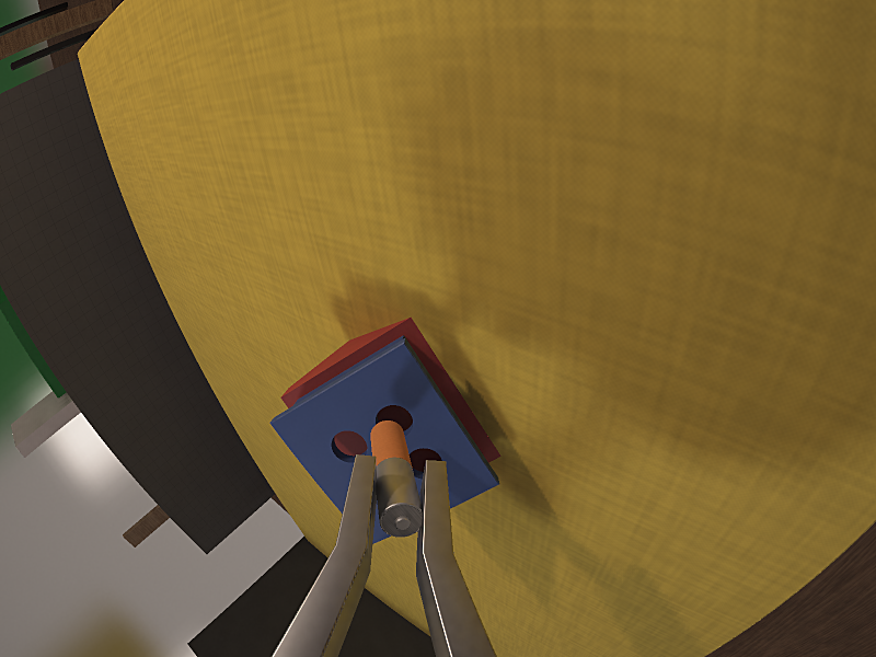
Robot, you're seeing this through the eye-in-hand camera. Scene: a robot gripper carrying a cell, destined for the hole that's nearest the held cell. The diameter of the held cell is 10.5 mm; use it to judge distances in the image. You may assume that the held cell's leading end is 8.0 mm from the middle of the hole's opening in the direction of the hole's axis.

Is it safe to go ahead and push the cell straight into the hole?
No. Tilt the cell's back end 10 deg to the left, pivoting on its leading end. Shift the cell 1.3 mm to the right and 0.9 mm nearer to the camera. Then push it straight in.
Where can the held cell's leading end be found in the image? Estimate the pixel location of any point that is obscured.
(387, 434)
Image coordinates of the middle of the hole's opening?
(394, 422)
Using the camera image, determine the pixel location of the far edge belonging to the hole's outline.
(390, 438)
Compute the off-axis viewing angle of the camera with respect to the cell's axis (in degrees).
28
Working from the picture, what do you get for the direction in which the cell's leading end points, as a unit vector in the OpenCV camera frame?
[-0.16, -0.27, 0.95]
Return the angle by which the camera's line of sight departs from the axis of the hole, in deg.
26
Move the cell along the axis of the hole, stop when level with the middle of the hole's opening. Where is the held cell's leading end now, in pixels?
(389, 423)
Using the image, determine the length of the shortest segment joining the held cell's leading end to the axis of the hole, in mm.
1.6
